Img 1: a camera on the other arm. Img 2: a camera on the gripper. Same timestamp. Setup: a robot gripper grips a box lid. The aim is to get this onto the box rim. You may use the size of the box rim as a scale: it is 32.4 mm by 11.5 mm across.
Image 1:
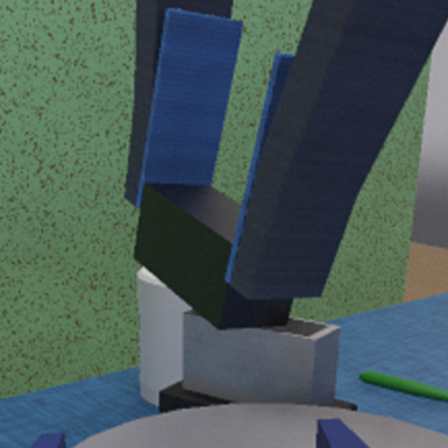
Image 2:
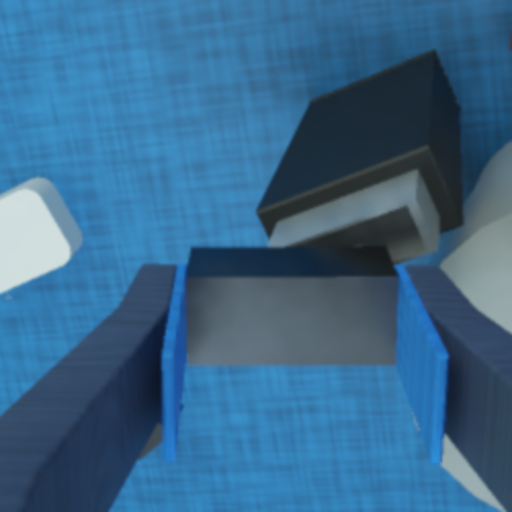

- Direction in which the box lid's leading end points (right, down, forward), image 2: [0.02, -0.24, 0.97]
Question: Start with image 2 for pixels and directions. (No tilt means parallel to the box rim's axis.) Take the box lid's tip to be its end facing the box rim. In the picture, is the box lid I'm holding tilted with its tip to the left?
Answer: Yes
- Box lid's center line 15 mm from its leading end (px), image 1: (219, 223)
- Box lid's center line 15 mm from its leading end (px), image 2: (290, 316)
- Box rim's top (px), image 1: (259, 319)
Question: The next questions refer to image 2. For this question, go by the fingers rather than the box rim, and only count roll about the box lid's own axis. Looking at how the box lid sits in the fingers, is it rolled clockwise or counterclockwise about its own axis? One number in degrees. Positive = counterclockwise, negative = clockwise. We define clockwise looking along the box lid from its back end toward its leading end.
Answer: 1
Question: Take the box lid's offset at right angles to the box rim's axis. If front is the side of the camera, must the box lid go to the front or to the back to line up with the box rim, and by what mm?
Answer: To the front, 9.2 mm.
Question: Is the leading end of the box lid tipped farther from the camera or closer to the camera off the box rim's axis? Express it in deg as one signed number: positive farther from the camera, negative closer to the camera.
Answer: 8
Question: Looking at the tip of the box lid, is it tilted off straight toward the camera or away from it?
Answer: Away
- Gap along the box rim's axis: 4.3 mm
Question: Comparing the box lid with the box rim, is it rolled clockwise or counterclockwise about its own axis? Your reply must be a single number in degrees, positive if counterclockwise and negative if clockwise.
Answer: -25
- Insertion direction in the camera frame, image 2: [0.20, -0.32, 0.93]
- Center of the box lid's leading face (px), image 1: (206, 291)
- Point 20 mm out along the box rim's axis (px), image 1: (263, 223)
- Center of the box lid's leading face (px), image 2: (288, 287)
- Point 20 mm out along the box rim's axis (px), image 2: (338, 297)
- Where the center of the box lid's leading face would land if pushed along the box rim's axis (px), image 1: (205, 310)
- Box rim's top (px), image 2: (349, 252)
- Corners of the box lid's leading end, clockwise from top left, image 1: (132, 259), (196, 258), (286, 326), (217, 331)
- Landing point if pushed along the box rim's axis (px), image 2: (291, 278)
